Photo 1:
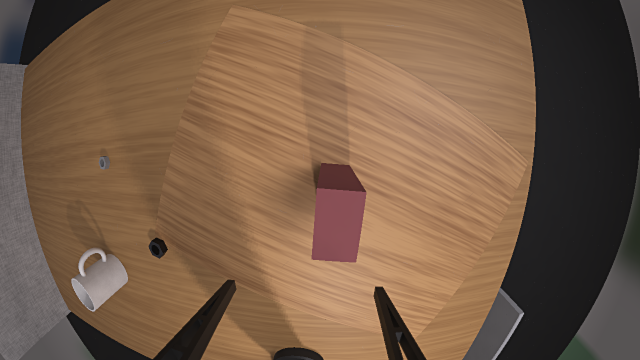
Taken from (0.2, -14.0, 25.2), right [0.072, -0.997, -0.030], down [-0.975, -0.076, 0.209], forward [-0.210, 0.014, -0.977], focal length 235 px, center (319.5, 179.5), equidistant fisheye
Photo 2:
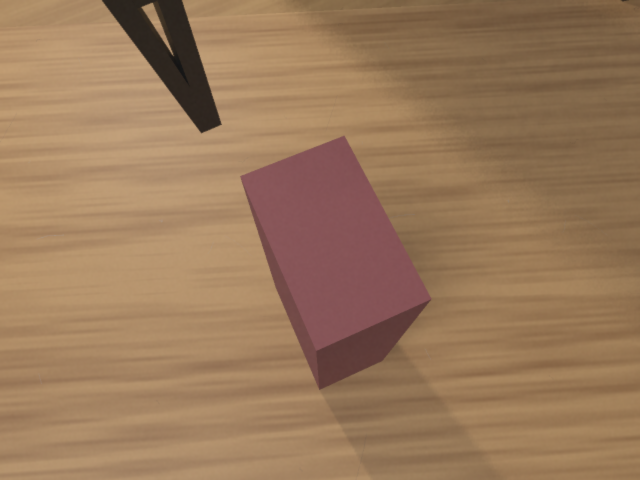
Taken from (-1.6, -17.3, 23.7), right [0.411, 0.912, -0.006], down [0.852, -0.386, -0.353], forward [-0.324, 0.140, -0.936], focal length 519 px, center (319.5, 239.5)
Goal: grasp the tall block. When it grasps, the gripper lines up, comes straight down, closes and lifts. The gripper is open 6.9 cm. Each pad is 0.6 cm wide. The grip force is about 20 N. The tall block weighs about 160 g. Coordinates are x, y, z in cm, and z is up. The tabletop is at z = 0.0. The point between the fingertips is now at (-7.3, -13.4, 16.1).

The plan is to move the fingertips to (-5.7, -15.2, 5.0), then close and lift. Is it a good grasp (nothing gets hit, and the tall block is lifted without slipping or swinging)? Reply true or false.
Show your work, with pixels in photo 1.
Open fingertips: (297, 197) and (373, 198)
Their height above the table: 5.0 cm
Way in: clear.
The fingers overlap it by 6.3 cm from their tips.
Width at the pads: 3.1 cm
Once gripped, the pads press on it head-on.
Weight: about 160 g
Center of mass: (335, 202), 0.2 cm horizontally from the middle of where it's gripped
The pads can hold that.
Answer: true

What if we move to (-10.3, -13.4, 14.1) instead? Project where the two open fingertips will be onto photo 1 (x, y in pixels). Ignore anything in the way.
(250, 302) and (359, 307)

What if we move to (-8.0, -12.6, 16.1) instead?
(223, 293) and (355, 302)
